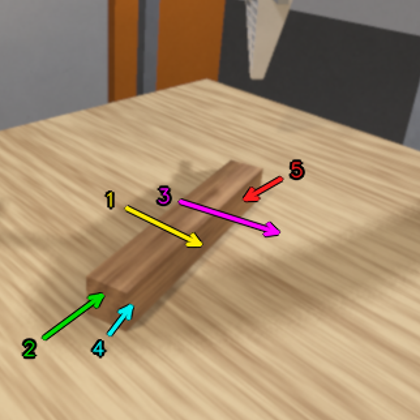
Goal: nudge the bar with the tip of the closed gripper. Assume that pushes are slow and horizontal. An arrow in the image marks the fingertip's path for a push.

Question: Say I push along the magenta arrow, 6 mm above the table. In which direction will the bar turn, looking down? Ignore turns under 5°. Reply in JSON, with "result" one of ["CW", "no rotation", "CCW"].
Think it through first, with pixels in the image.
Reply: The push goes from (180, 201) to (276, 232).
In the image, it goes mostly right.
The center of mass is at (187, 230). Projected to the push's height, it's at (186, 240).
The push's line passes above the center of mass.
Pushing right, above the center of mass, turns it clockwise.
Answer: {"result": "CW"}
